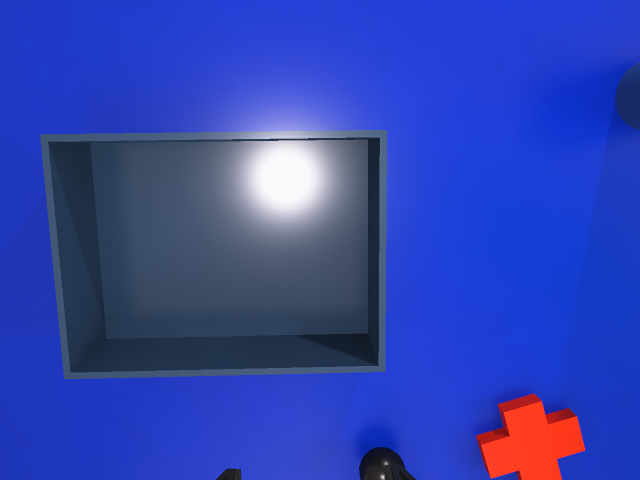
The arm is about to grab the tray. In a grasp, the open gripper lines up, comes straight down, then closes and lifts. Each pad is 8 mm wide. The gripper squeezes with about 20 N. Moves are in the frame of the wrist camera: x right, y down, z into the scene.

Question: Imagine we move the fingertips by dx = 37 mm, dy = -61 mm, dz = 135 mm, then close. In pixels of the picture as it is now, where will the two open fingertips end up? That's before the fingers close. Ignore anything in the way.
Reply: (342, 264) and (420, 262)

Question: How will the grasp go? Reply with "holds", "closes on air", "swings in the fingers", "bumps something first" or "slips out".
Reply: closes on air
